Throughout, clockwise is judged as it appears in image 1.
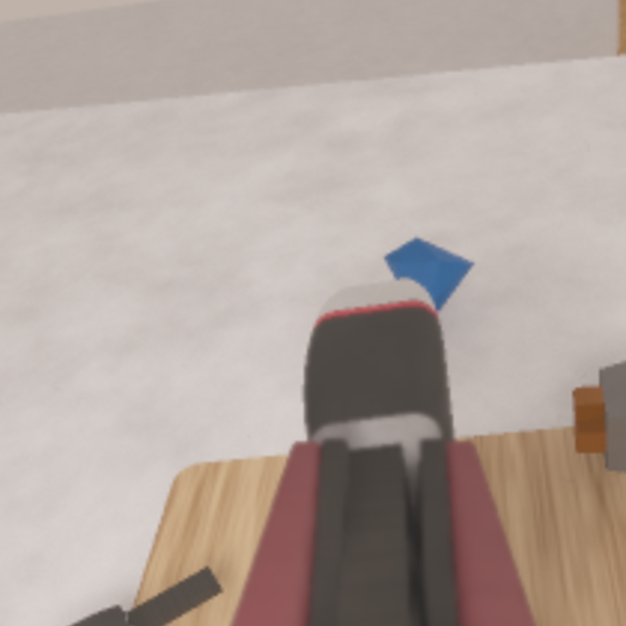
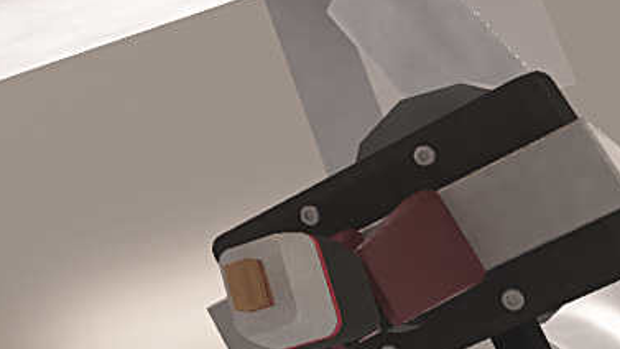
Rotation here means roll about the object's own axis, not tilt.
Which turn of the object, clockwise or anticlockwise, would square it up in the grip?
clockwise
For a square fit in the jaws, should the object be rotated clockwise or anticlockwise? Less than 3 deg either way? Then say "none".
clockwise
